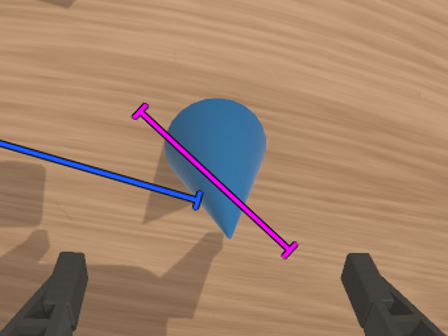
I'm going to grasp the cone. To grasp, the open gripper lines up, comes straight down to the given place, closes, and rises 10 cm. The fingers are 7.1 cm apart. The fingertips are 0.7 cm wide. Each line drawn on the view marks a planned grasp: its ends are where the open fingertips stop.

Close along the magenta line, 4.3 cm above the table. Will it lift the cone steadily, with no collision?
Yes
